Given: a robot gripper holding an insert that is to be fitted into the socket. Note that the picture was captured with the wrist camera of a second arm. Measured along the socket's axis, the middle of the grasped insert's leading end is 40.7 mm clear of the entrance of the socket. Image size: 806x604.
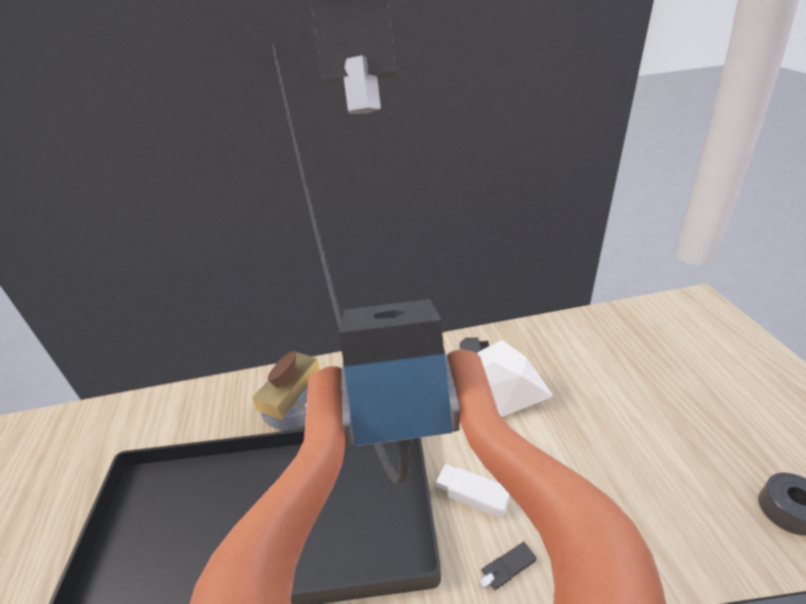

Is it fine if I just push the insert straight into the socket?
Yes. It's lined up and straight, so guide it straight in.
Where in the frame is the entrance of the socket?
[388, 314]
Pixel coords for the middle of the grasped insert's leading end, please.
[363, 110]
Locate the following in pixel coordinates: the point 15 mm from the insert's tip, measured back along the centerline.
[352, 26]
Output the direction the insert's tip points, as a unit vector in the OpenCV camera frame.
[0.11, 0.97, 0.21]
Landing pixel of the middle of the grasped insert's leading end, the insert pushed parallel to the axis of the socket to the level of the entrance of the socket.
[388, 314]
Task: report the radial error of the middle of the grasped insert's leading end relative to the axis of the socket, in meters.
0.000 m
